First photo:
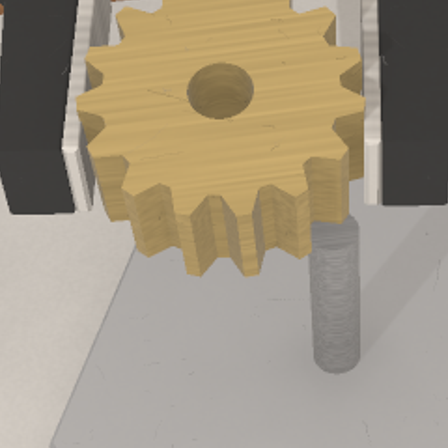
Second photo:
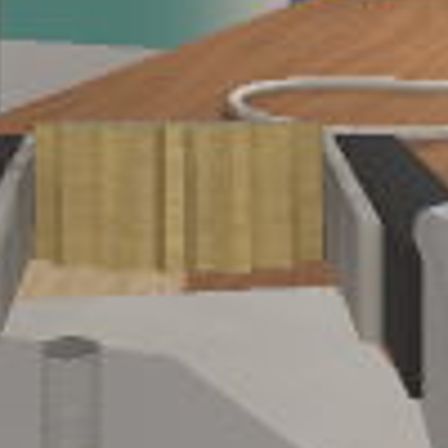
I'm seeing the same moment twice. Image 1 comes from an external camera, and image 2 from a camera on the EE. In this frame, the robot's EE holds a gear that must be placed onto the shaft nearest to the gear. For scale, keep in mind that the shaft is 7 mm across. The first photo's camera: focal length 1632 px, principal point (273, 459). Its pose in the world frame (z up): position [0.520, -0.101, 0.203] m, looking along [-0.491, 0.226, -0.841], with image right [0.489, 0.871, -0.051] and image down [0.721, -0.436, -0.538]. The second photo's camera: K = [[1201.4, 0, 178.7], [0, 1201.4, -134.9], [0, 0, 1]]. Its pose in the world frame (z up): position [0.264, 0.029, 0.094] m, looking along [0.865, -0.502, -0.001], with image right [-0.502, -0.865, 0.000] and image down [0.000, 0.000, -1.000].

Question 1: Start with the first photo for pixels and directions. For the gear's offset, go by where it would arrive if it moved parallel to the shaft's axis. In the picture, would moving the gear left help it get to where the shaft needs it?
No

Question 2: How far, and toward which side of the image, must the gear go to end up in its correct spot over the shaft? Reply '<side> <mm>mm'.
right 12.9mm

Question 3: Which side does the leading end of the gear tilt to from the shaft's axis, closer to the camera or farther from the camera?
Farther

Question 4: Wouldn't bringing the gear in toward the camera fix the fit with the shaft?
Yes

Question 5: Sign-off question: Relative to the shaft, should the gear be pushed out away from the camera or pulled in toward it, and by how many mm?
In toward the camera, 2.9 mm
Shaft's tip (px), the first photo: (333, 229)
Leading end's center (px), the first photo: (229, 158)
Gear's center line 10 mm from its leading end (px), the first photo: (223, 114)
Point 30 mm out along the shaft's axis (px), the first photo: (328, 63)
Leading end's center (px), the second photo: (179, 252)
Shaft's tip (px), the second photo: (70, 347)
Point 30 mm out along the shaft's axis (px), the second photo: (70, 97)
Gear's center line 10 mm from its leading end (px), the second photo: (179, 165)
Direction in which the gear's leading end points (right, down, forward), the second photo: [0.00, 0.98, -0.18]
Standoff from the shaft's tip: 12.0 mm
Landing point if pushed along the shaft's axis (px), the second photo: (179, 354)
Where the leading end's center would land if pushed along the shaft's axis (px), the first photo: (236, 220)

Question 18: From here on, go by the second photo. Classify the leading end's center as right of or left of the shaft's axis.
Right

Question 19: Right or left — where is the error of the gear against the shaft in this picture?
Right
